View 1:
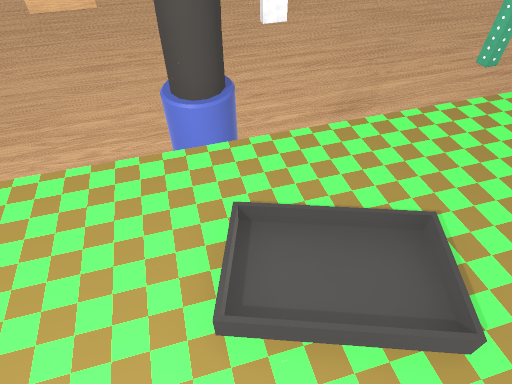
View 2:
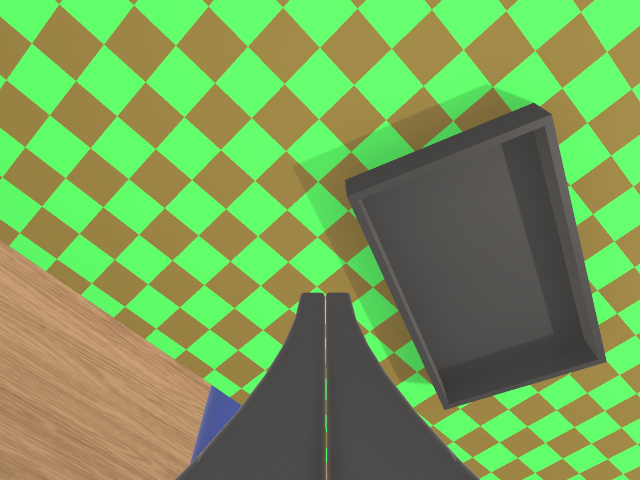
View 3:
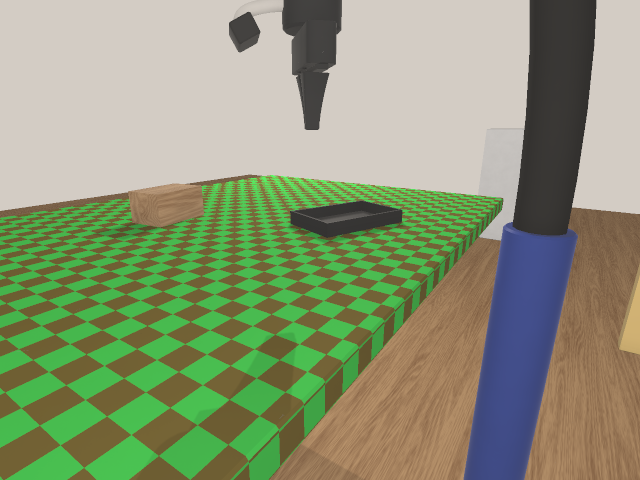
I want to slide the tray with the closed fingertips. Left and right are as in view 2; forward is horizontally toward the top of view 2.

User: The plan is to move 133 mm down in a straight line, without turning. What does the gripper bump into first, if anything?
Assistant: Nothing
